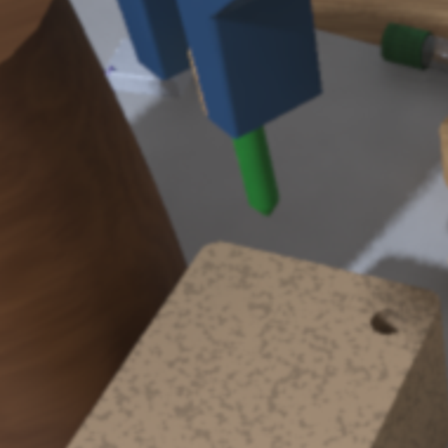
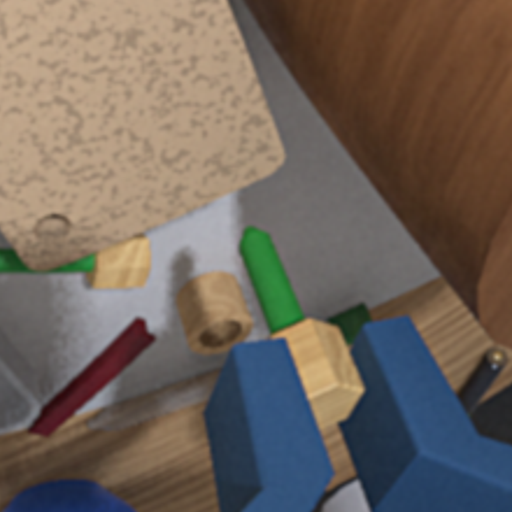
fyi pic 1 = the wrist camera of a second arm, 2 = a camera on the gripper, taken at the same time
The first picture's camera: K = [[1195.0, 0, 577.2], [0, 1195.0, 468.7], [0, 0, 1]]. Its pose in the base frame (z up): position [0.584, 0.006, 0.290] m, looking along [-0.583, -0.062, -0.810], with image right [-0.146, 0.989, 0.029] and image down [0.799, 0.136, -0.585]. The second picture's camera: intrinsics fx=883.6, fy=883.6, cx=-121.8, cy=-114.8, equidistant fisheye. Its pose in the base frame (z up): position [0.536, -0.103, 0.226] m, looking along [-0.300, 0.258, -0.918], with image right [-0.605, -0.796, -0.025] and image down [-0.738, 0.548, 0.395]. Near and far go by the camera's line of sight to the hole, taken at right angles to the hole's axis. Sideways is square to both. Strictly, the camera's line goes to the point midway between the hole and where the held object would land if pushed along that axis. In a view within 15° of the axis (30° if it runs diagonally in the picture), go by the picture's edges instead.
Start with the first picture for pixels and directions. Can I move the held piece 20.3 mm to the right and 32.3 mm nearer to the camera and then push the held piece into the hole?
Yes. It's already straight, so go ahead.
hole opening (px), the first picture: x=387, y=321
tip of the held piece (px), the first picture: x=267, y=213
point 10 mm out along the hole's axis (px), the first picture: x=382, y=287
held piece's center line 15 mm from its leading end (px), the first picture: x=254, y=158
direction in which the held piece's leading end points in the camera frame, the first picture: [-0.03, 0.59, 0.81]
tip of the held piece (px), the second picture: x=248, y=229
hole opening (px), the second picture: x=52, y=227
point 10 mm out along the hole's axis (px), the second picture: x=59, y=265
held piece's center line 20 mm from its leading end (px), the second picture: x=279, y=305
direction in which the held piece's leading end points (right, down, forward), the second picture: [0.03, -0.39, 0.92]
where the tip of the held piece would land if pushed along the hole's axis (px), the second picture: x=240, y=210
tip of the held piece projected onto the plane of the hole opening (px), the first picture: x=271, y=231
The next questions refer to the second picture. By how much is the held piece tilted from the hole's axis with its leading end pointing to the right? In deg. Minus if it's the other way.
0
